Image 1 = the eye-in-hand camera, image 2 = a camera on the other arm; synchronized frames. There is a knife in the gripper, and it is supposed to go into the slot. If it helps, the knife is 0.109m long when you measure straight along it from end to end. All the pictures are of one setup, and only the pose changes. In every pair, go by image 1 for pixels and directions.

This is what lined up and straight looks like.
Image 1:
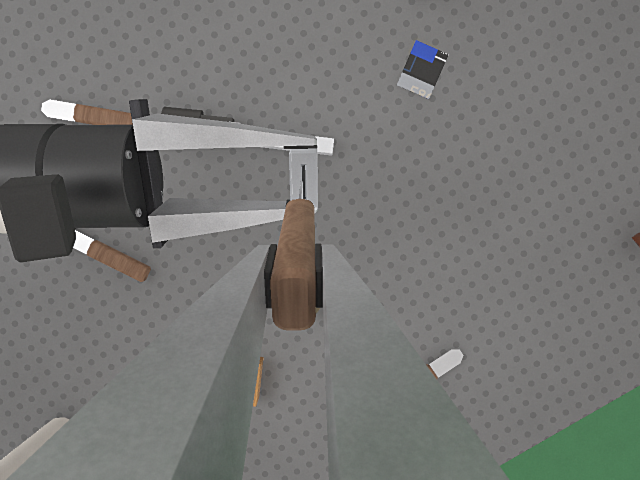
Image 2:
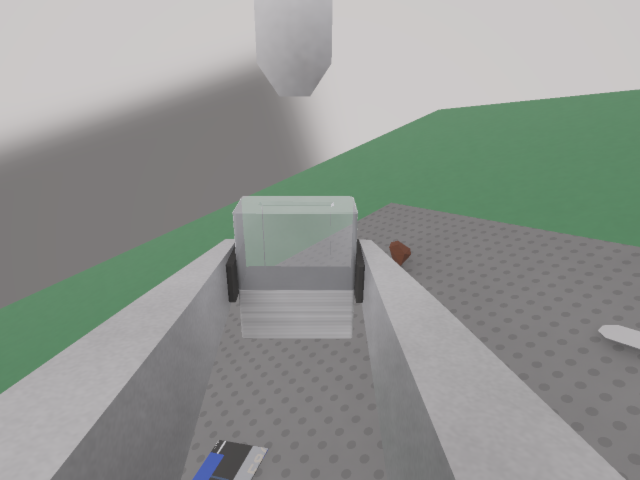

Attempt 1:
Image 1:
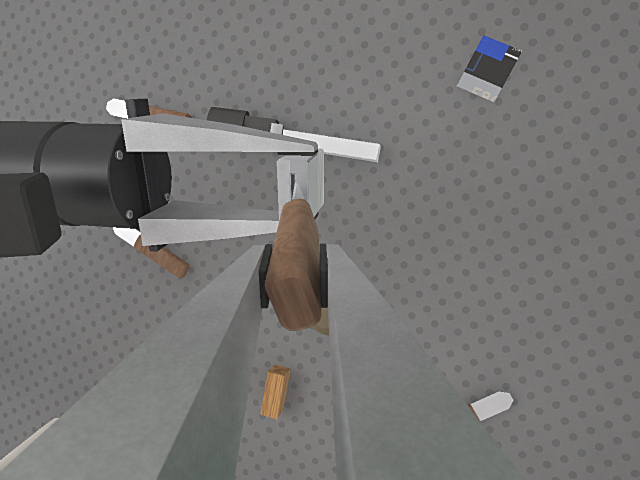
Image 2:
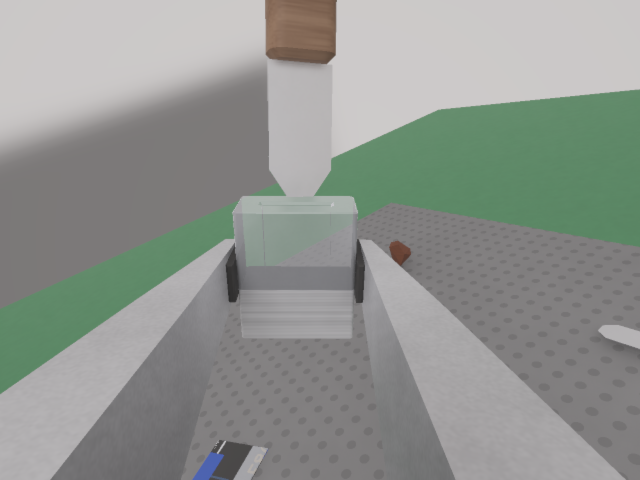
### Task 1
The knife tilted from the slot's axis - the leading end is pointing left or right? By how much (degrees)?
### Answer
Left, 13°

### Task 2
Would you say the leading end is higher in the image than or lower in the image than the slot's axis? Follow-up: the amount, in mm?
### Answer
Lower, 0.8 mm

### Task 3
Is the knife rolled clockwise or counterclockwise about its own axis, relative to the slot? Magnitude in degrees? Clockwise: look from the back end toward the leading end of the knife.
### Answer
Counterclockwise, 18°

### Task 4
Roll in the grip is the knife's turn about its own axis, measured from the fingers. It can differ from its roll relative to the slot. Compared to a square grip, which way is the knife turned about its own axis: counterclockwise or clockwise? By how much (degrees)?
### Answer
Counterclockwise, 18°

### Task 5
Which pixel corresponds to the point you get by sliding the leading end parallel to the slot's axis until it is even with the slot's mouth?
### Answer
[302, 195]

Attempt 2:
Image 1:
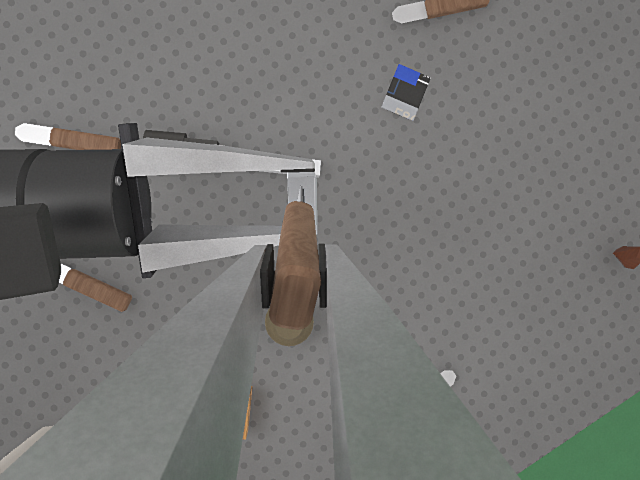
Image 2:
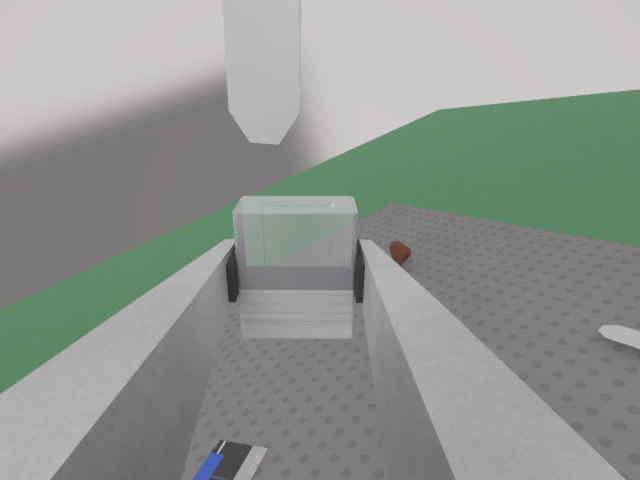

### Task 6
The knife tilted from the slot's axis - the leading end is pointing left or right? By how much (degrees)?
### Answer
Right, 2°

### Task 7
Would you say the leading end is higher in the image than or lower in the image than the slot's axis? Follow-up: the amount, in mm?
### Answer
Higher, 8.0 mm

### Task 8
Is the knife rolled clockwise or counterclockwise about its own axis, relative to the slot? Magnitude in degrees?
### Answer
Clockwise, 13°

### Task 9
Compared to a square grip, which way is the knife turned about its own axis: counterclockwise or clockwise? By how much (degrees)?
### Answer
Clockwise, 13°

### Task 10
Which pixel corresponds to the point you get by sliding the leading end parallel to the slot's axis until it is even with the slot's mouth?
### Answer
[297, 192]

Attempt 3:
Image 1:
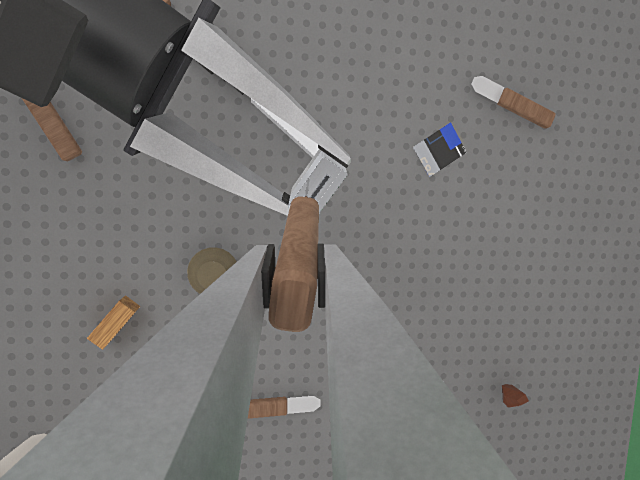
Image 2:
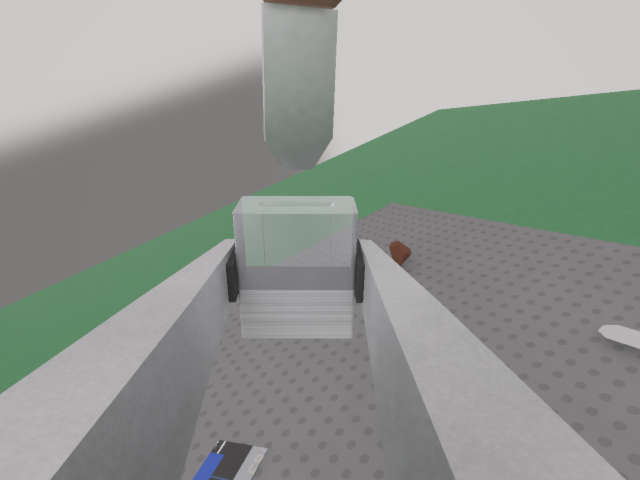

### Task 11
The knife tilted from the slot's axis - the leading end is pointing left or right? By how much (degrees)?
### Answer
Right, 1°

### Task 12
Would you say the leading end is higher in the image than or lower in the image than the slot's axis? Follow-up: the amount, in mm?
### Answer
Higher, 2.5 mm

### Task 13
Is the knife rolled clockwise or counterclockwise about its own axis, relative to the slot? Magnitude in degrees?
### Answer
Counterclockwise, 27°

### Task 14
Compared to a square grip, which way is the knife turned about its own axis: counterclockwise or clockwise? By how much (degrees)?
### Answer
Clockwise, 9°

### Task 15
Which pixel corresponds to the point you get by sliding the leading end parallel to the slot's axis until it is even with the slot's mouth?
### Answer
[306, 186]

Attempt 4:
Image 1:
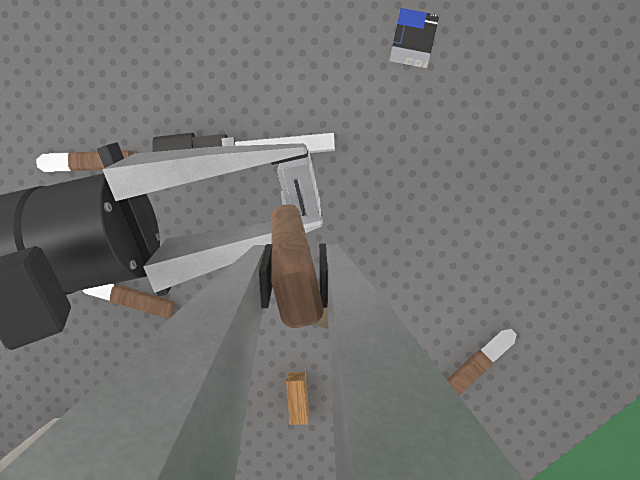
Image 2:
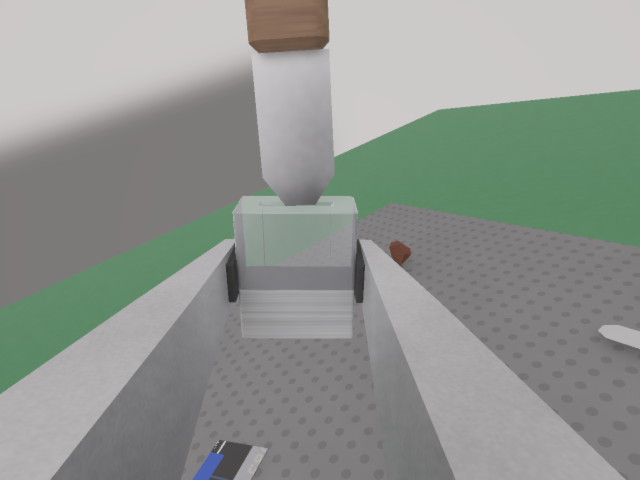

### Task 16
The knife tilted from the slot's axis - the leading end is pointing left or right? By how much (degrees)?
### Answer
Left, 4°

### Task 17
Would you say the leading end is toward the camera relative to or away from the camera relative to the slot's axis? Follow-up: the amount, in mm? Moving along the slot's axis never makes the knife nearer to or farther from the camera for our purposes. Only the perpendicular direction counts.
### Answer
Away, 4.2 mm

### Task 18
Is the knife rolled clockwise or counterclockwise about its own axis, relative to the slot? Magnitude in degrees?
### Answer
Clockwise, 1°

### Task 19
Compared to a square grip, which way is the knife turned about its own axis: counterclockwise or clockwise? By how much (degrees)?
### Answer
Counterclockwise, 11°

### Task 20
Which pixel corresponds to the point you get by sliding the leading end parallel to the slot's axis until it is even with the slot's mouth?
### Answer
[285, 204]

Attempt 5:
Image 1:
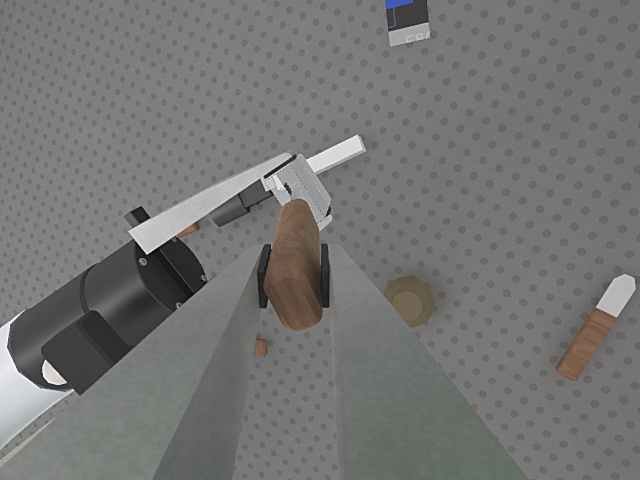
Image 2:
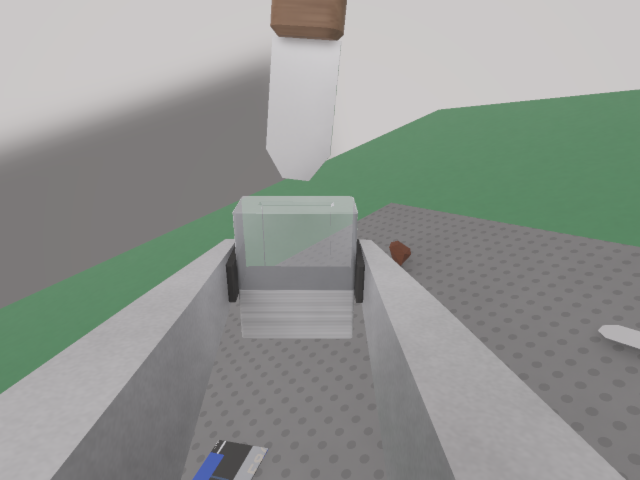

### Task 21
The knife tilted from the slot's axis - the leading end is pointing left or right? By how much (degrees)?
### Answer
Left, 7°

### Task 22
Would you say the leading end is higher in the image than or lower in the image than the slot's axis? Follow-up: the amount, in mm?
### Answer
Higher, 3.7 mm

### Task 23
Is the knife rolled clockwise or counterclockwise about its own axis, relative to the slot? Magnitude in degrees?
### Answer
Clockwise, 11°

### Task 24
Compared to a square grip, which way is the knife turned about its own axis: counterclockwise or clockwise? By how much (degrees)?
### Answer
Counterclockwise, 22°

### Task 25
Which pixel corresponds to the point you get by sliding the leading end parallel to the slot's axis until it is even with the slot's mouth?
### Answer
[304, 193]
